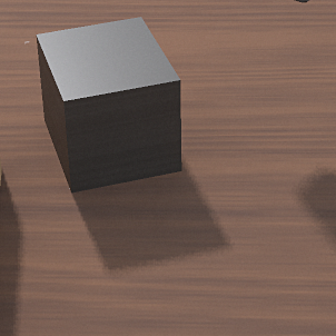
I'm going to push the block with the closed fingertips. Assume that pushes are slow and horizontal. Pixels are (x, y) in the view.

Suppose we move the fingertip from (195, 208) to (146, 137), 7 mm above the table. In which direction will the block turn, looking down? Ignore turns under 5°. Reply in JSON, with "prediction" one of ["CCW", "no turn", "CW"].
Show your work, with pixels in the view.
In the view, it goes mostly up.
The center of mass is at (107, 101). Projected to the push's height, it's at (108, 122).
The push's line passes right of the center of mass.
Pushing up, right of the center of mass, turns it counterclockwise.
Answer: {"prediction": "CCW"}
